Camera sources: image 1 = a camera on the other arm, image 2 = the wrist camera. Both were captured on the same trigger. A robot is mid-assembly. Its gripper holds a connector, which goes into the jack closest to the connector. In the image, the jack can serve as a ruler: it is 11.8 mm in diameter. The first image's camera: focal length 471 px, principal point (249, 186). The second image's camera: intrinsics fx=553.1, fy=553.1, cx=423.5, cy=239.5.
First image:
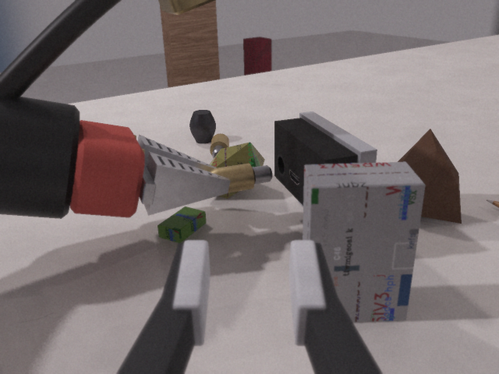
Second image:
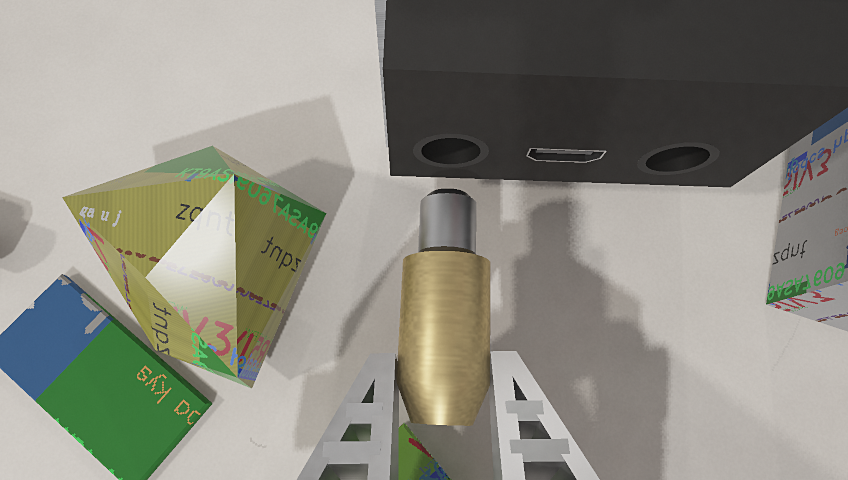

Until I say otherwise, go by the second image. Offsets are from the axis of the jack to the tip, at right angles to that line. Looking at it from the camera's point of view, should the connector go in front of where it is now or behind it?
front
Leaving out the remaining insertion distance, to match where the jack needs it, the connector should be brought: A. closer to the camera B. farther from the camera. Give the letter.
A
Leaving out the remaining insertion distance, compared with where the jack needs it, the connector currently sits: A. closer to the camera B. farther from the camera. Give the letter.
B
